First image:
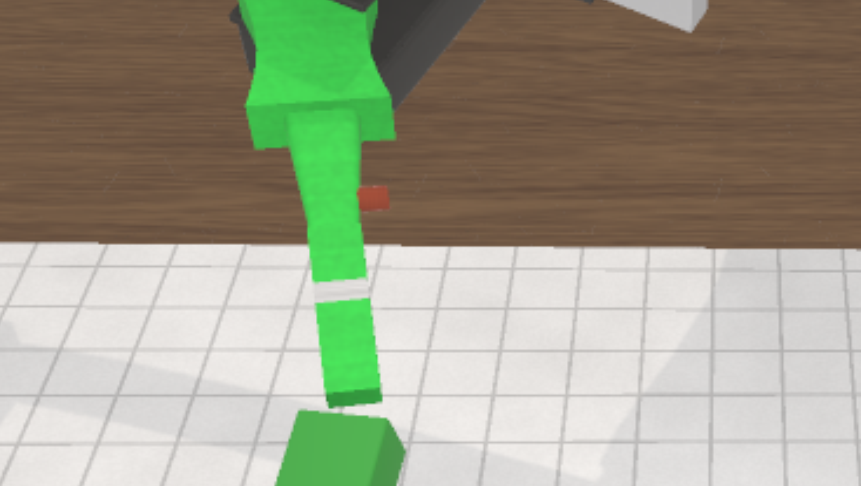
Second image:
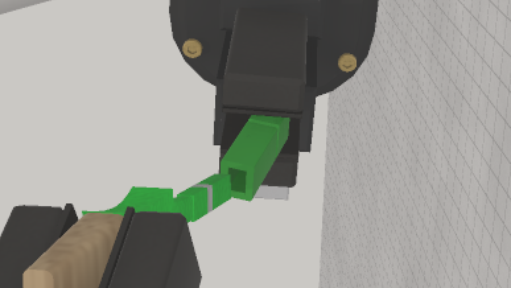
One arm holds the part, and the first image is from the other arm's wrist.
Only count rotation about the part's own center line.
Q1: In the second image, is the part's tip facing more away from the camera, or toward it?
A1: Away
